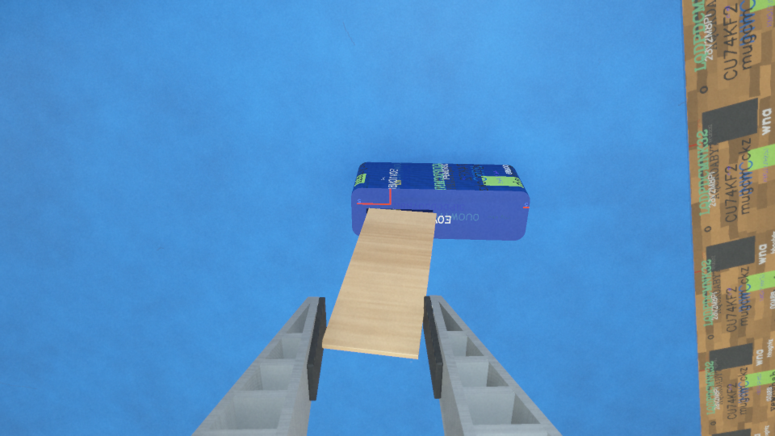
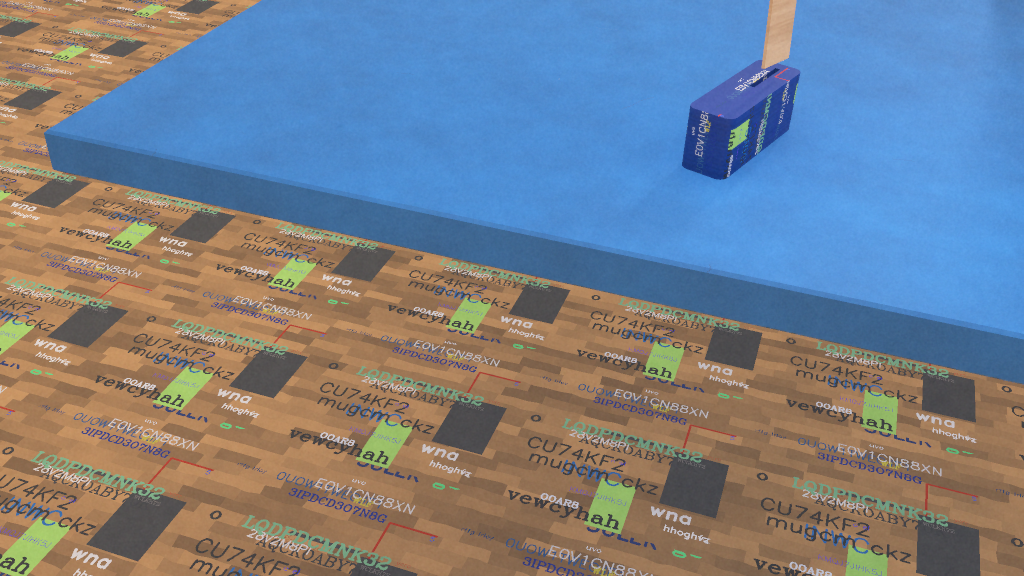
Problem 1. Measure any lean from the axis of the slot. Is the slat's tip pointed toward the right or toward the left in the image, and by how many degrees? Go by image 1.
Toward the right, 6°
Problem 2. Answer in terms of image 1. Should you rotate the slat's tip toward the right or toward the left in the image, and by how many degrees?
Toward the left, 6°
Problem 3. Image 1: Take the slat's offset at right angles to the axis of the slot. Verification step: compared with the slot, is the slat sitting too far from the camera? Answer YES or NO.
NO
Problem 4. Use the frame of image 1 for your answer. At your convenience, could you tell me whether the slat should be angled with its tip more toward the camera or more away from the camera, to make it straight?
Away
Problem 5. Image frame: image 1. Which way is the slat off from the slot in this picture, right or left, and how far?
Right, 2 mm
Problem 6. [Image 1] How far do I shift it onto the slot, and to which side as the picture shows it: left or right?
2 mm to the left
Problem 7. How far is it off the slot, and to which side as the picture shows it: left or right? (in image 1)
2 mm to the right
